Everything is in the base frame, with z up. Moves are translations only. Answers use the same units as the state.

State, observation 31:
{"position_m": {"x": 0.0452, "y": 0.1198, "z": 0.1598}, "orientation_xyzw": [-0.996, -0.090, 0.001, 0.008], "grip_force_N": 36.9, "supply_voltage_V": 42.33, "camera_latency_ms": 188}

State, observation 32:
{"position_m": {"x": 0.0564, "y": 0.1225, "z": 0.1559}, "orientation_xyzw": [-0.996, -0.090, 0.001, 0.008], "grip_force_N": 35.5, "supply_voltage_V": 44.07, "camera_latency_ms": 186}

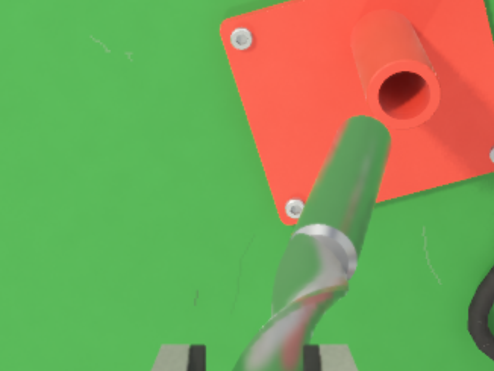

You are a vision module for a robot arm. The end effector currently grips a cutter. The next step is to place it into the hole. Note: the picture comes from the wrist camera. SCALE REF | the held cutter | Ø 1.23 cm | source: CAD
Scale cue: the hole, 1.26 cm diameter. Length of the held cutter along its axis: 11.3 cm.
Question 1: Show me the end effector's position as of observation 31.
{"x": 0.0452, "y": 0.1198, "z": 0.1598}
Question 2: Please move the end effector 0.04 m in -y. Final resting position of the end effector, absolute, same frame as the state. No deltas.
{"x": 0.0564, "y": 0.0825, "z": 0.1559}
